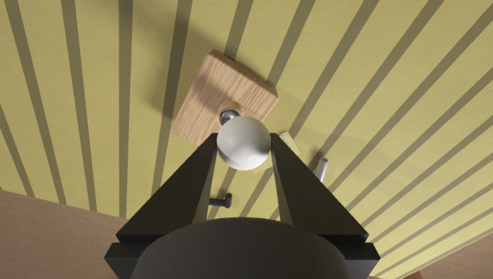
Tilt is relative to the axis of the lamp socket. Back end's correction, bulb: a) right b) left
b

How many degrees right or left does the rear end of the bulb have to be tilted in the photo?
18° left.

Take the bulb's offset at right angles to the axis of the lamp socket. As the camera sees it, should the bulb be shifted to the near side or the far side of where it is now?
the far side

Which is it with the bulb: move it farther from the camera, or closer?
Move it farther from the camera, 4 mm.

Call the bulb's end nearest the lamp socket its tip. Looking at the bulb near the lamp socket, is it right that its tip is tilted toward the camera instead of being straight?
No
